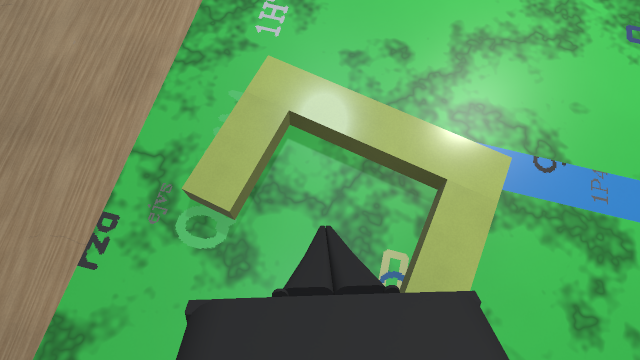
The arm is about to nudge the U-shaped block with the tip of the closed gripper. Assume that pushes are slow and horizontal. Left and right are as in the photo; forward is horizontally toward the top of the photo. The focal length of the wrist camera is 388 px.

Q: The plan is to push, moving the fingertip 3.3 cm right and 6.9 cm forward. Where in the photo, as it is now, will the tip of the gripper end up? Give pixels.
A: [389, 98]

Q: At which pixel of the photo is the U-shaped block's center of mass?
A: [358, 161]

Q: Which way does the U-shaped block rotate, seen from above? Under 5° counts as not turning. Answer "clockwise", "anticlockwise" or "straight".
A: straight

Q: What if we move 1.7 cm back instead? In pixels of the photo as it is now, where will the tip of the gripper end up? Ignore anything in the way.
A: [325, 272]

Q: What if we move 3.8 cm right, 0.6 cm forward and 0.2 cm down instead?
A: [408, 222]

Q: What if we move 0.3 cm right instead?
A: [331, 233]
